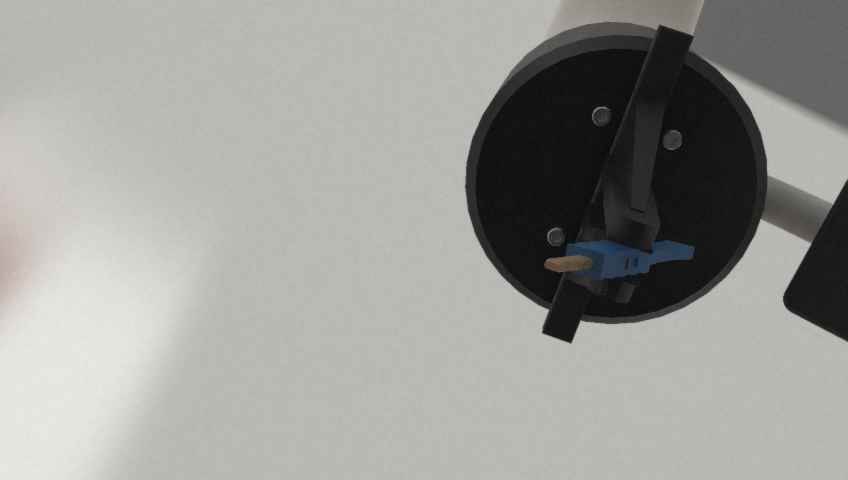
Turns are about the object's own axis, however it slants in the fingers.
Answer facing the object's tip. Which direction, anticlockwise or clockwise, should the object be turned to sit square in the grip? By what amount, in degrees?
12.6° clockwise
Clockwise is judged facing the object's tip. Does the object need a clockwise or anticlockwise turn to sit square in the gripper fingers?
Clockwise
